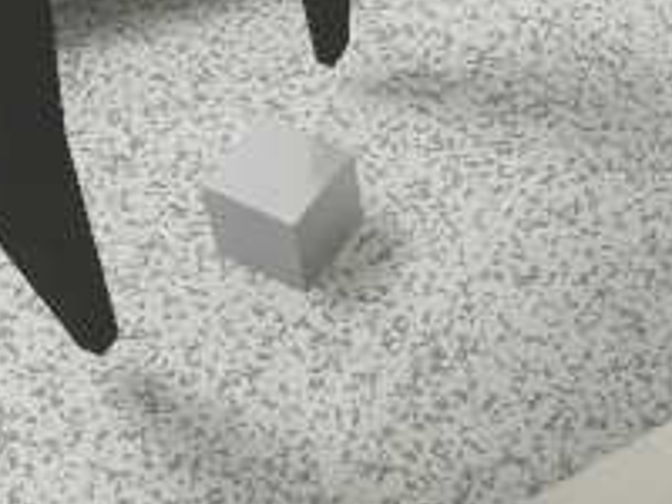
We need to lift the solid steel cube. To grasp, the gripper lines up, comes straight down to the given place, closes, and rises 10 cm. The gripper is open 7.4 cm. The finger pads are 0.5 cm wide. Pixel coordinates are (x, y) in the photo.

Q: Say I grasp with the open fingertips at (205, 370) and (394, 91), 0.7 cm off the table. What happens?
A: It's held firmly, and lifts cleanly.
